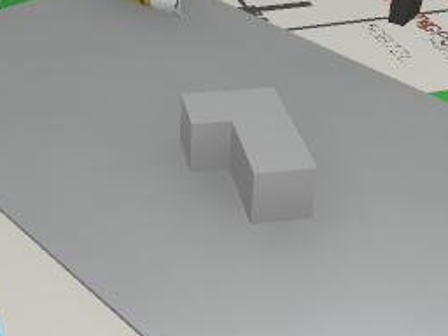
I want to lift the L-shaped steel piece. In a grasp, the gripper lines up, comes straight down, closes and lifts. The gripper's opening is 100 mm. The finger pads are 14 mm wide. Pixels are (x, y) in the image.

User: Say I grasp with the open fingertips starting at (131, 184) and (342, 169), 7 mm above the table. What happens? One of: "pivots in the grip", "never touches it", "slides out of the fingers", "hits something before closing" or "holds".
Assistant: holds
